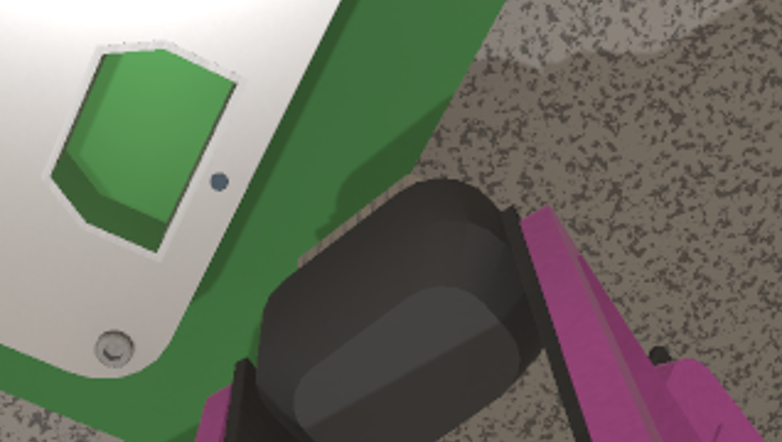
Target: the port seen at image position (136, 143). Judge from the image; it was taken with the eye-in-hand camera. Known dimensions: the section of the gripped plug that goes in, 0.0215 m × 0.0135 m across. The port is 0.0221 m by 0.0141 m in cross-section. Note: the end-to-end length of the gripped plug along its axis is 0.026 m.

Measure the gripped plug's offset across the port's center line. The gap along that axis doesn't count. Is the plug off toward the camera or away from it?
away
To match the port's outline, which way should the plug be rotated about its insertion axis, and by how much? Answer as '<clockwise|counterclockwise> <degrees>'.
counterclockwise 24
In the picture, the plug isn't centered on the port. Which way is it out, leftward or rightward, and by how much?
Rightward, 29.0 mm
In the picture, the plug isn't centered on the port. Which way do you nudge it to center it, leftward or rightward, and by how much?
Leftward, 29.0 mm
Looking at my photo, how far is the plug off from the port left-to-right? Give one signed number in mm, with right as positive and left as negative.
+29.0 mm
